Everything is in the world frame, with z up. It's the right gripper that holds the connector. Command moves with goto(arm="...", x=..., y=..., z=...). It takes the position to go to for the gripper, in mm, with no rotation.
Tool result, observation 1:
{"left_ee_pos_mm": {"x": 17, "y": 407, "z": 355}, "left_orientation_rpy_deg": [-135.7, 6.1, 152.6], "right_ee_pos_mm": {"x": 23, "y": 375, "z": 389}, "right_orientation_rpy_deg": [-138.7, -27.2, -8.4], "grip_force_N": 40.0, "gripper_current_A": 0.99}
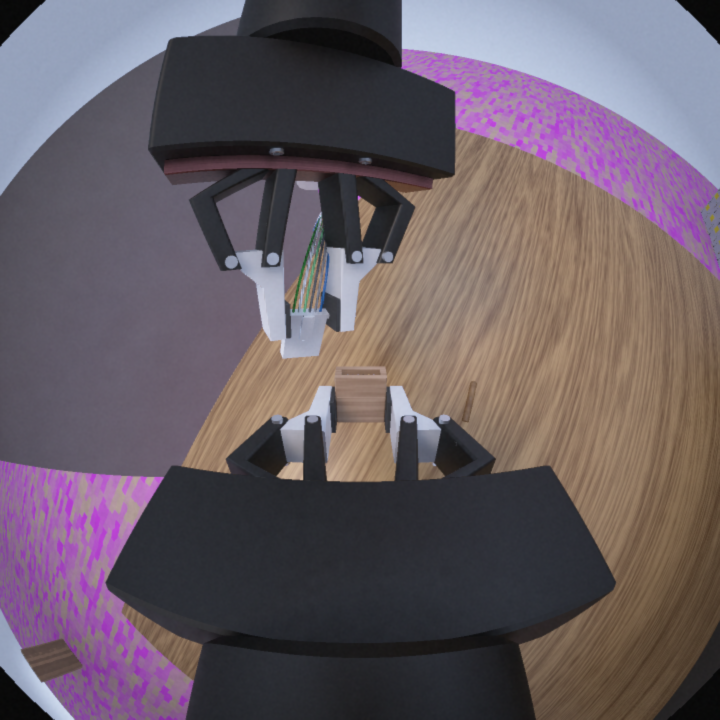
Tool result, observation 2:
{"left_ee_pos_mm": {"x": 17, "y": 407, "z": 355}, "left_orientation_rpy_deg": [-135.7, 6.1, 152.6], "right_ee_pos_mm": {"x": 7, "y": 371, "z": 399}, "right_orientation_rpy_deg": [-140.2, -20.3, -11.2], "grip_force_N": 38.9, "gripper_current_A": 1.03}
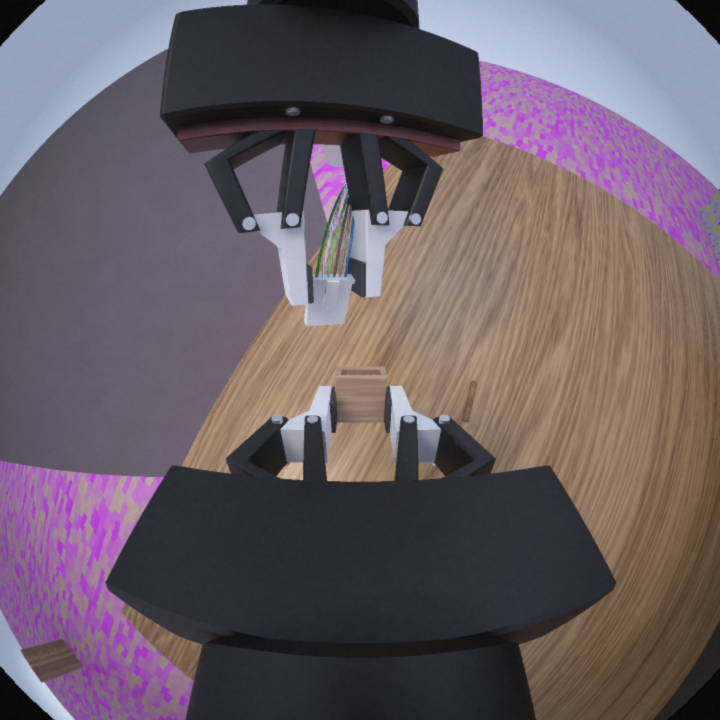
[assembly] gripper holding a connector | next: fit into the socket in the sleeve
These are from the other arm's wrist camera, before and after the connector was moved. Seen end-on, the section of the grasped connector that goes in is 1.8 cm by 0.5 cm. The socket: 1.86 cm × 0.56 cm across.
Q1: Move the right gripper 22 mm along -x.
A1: goto(arm="right", x=-15, y=371, z=399)
